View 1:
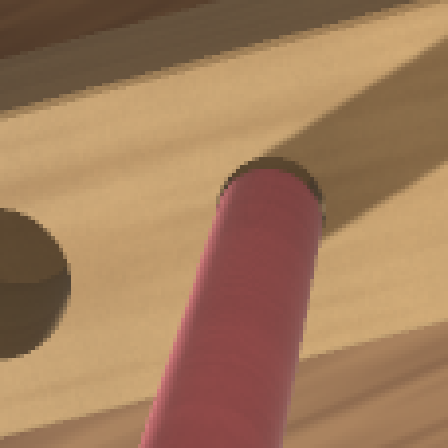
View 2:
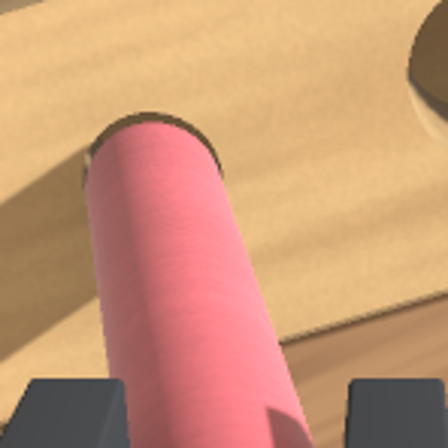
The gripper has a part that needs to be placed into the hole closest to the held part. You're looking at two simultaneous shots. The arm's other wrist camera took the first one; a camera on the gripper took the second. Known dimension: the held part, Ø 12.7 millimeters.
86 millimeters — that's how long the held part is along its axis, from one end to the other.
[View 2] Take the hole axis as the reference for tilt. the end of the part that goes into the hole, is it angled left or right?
left
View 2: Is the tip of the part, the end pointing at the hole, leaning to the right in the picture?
No
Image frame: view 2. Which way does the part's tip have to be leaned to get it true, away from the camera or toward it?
Toward
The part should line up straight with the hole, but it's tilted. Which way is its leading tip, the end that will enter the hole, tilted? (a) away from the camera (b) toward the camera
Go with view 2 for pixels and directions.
a
